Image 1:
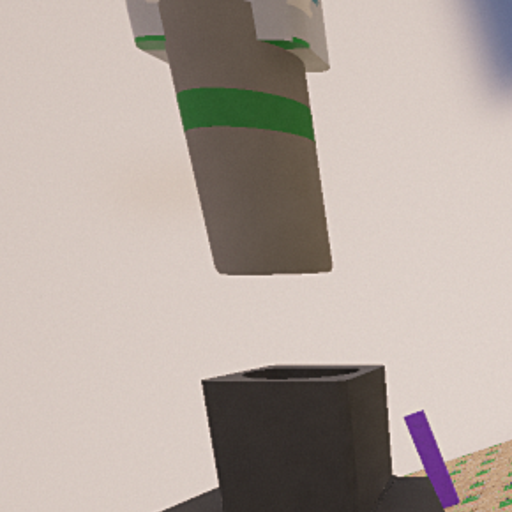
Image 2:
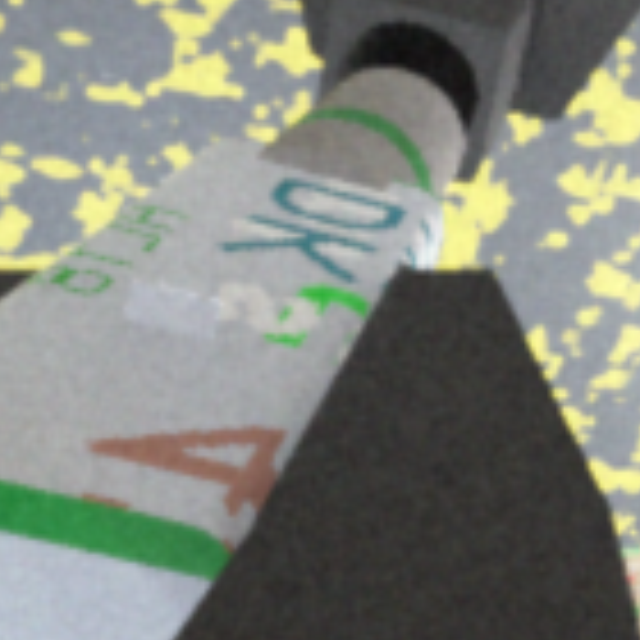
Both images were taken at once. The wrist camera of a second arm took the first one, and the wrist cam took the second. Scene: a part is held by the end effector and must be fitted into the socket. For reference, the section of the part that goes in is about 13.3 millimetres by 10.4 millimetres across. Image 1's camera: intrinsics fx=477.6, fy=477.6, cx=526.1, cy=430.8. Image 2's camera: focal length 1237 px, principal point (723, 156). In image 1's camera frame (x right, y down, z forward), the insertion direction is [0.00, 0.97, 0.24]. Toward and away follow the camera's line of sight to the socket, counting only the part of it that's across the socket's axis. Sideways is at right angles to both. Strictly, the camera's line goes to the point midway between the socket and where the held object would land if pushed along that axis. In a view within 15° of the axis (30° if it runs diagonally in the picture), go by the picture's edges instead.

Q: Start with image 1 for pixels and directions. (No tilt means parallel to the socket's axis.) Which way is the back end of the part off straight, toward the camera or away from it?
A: Toward the camera, by 6°.

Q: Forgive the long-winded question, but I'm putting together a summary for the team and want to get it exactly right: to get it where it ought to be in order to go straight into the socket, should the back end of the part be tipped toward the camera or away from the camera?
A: Away

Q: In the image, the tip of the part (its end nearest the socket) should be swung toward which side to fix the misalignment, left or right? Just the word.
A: left

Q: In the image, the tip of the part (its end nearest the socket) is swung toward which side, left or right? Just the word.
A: right

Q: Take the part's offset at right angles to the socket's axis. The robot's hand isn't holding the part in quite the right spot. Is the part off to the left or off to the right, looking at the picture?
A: It's off to the left.

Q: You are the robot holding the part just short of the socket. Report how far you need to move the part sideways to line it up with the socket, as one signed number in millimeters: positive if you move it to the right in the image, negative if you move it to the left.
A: +1.7 mm
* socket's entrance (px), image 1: (304, 371)
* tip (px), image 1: (277, 272)
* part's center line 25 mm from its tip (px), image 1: (233, 27)
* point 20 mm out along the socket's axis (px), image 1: (285, 209)
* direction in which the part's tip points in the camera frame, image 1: [0.00, 0.93, 0.36]
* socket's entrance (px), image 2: (407, 90)
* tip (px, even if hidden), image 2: (391, 138)
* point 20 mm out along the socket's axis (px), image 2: (347, 171)
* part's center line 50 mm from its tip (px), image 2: (161, 402)
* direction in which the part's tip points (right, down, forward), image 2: [-0.02, -0.29, 0.96]
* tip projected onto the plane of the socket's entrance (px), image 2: (424, 90)
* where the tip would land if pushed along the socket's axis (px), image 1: (289, 372)

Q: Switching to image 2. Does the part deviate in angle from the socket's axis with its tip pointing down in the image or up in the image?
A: down

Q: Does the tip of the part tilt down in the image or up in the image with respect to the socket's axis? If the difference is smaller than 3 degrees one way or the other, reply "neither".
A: down
